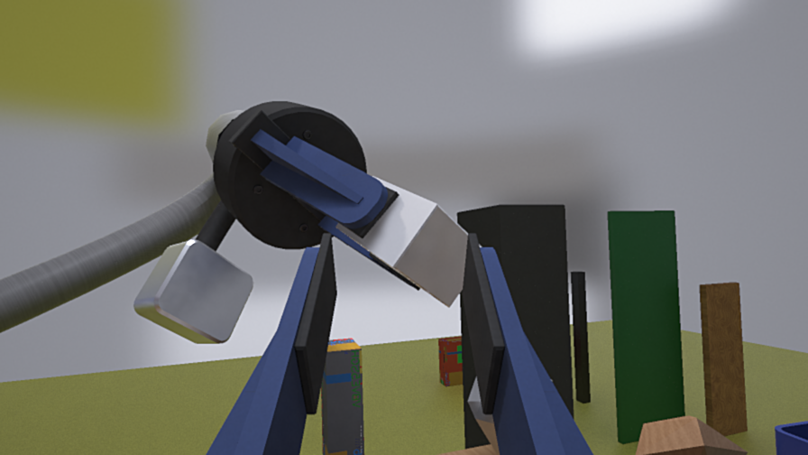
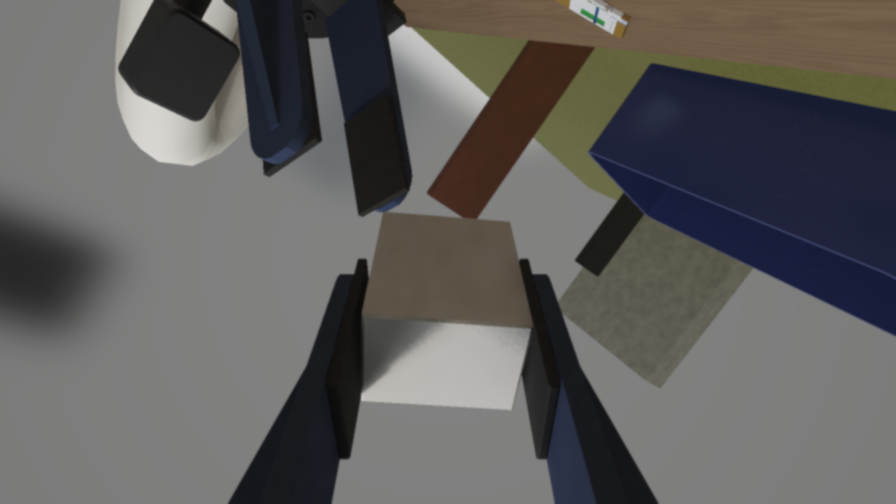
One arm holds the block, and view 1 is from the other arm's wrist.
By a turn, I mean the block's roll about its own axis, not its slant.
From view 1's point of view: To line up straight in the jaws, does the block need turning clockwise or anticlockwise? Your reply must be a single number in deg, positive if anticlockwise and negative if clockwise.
-5
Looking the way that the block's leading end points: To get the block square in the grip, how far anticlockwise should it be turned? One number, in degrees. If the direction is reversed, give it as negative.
5
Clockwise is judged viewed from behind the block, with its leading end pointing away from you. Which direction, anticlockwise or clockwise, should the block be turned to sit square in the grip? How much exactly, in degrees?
Anticlockwise, 5°
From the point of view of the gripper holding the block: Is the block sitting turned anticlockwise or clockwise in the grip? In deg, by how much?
Clockwise, 5°
